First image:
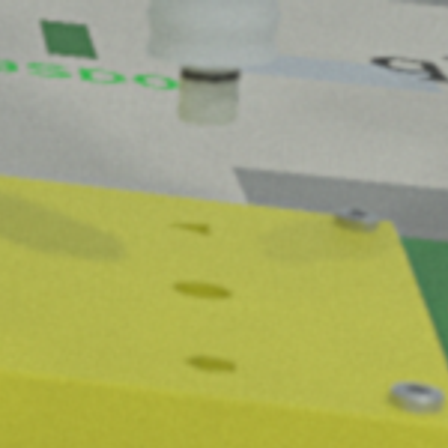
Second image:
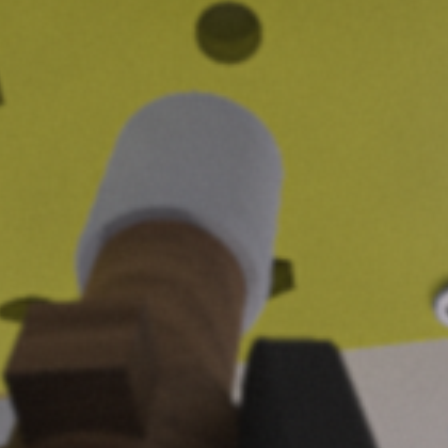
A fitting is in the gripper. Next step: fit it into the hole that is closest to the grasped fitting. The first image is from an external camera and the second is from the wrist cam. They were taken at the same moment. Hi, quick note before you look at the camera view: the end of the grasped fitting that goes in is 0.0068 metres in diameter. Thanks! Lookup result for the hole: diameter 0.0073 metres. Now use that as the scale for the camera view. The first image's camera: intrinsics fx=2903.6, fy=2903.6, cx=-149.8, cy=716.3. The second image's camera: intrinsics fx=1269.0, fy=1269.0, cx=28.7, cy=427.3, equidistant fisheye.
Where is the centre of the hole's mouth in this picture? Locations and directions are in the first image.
[202, 290]
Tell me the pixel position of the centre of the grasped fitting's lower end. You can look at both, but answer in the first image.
[207, 119]
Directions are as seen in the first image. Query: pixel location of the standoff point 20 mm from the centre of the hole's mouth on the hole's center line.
[228, 122]
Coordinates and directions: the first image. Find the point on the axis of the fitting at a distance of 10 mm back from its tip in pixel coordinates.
[212, 30]
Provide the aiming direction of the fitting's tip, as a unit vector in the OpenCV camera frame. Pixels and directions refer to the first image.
[-0.01, 0.91, 0.42]
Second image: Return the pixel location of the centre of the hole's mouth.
[228, 33]
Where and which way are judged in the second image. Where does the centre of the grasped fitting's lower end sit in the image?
[205, 134]
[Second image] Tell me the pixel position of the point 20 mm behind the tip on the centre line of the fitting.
[179, 241]
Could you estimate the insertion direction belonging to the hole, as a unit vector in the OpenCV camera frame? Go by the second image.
[0.14, -0.60, 0.79]
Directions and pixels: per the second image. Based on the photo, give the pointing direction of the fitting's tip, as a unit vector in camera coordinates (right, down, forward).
[0.22, -0.62, 0.75]
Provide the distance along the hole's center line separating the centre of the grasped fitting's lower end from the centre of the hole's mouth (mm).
20.6
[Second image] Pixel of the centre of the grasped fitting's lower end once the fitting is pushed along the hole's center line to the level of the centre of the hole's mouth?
[208, 58]
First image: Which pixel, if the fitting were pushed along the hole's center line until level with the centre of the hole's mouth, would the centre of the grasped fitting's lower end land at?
[180, 293]
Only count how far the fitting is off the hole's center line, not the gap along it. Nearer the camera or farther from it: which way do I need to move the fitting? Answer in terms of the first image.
Farther from it.
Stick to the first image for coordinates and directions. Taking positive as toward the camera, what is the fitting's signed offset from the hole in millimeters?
+2.7 mm
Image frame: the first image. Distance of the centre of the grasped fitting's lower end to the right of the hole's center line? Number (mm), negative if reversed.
-2.5
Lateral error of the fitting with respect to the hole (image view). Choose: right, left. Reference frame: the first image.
Left
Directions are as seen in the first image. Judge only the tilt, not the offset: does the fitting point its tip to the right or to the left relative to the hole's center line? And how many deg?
5° right
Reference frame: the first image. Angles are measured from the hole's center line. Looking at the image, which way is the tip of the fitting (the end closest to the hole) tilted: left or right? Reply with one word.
right
